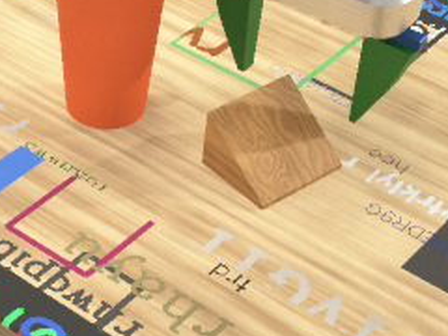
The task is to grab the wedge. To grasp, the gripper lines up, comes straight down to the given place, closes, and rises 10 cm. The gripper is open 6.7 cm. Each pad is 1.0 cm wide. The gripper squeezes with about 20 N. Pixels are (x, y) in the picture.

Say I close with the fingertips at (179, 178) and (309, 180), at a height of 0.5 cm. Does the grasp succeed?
No
